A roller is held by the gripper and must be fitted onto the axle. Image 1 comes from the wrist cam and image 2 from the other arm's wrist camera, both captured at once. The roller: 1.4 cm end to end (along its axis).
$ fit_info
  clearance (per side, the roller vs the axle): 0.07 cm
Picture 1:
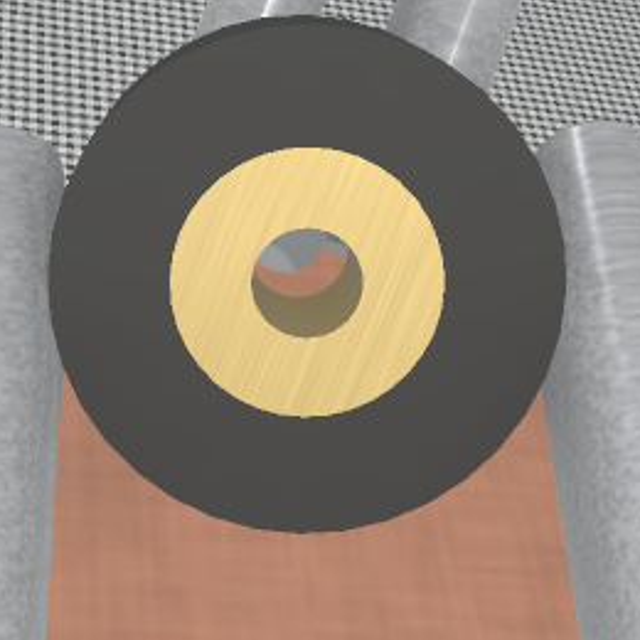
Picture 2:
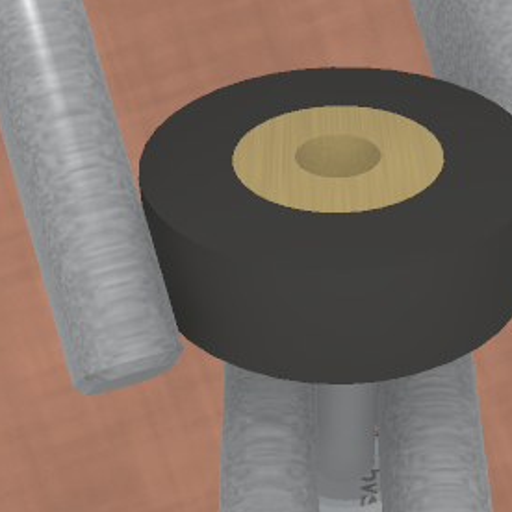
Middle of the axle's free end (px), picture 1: (285, 231)
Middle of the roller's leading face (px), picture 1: (297, 247)
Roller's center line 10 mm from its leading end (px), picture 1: (304, 272)
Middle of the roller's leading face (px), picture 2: (338, 267)
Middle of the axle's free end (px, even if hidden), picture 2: (349, 294)
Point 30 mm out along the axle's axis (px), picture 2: (359, 36)
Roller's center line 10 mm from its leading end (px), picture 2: (338, 186)
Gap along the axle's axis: 3 mm
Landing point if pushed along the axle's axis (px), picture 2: (338, 293)
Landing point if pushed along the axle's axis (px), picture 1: (297, 239)
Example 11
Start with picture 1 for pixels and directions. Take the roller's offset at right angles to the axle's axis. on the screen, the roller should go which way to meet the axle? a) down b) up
b
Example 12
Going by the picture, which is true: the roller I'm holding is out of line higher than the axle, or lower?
lower
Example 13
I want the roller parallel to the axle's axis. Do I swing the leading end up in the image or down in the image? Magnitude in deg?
1 degree down
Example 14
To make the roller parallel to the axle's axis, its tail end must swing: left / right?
Left
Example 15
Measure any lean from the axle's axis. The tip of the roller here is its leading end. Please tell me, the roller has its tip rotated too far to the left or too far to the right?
Too far to the left.
